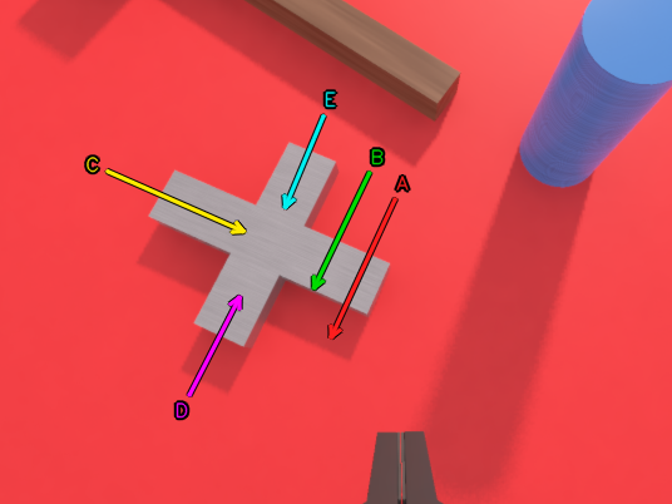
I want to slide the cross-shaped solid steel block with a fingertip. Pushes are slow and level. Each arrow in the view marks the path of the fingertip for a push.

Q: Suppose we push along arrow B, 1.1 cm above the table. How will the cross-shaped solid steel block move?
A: It slides, and turns clockwise by about 35° (seen from above).
